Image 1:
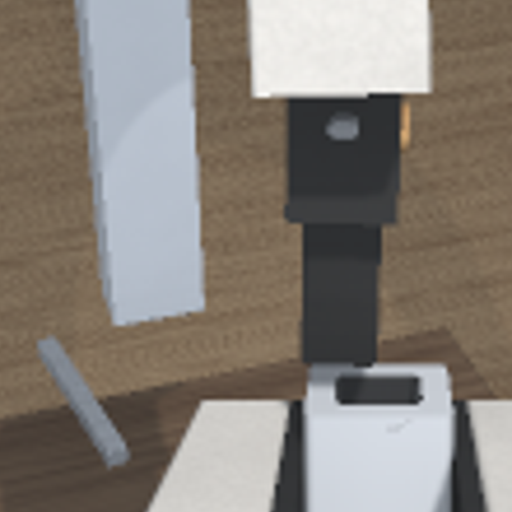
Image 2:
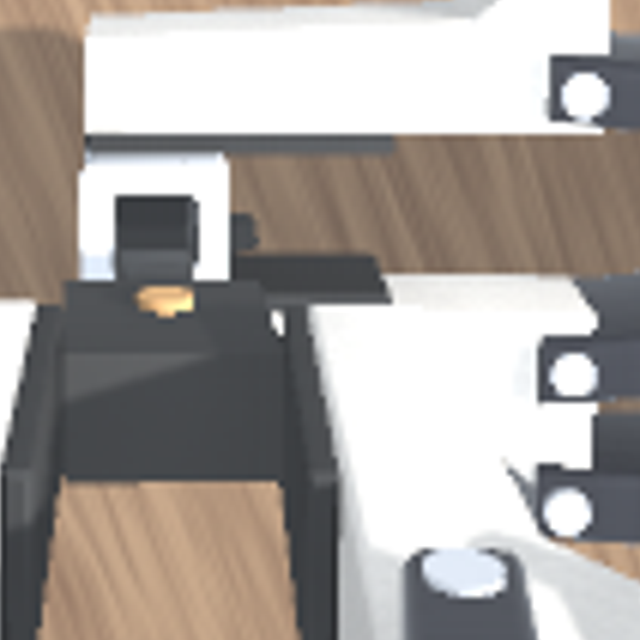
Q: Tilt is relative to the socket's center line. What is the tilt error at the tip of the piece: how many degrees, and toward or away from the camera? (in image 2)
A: 1.7° away from the camera
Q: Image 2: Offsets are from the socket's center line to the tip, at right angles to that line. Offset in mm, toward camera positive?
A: -4 mm
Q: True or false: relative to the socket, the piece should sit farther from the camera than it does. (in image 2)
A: False
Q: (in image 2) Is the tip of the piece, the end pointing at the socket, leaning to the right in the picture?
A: No
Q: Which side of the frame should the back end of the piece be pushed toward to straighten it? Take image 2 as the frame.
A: Left
